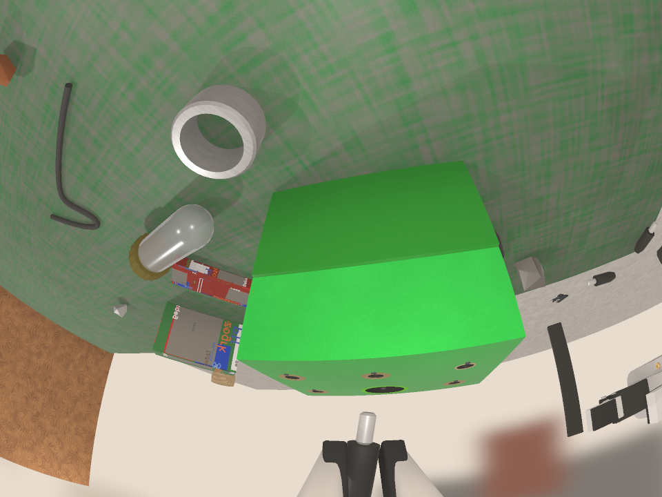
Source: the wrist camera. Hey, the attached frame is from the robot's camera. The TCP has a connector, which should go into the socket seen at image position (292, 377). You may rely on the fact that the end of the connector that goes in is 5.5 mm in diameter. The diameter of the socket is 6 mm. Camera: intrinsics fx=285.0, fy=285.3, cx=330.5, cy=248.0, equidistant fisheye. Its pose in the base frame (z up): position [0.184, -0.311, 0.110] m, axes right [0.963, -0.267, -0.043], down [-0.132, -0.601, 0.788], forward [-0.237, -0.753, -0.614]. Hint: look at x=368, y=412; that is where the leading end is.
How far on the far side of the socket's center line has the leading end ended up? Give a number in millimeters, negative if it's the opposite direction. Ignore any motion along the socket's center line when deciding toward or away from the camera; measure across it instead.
-20.2
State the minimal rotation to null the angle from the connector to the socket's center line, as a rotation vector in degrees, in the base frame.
[-10, 9, 0]
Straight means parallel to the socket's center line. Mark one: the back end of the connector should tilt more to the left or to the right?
right
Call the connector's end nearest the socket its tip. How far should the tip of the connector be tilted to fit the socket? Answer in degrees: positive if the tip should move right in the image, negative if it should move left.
-6°
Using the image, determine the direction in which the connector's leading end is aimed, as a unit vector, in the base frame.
[0.15, 0.17, -0.97]
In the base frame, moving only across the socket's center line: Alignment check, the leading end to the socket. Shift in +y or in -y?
-y
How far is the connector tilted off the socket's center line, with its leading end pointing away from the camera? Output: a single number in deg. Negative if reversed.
-12
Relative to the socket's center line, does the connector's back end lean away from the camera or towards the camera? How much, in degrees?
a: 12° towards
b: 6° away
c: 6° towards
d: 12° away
d
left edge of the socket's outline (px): x=284, y=376
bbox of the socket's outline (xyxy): [284, 375, 299, 379]
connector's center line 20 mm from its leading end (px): x=359, y=468
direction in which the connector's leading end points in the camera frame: [0.15, -0.89, 0.43]
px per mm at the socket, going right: 2.4
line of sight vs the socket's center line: 79°
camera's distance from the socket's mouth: 12.0 cm
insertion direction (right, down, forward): [0.04, -0.79, 0.61]
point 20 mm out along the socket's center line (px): x=287, y=425
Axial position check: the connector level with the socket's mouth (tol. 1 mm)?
no
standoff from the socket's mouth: 15.1 mm
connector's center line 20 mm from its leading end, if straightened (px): x=367, y=470
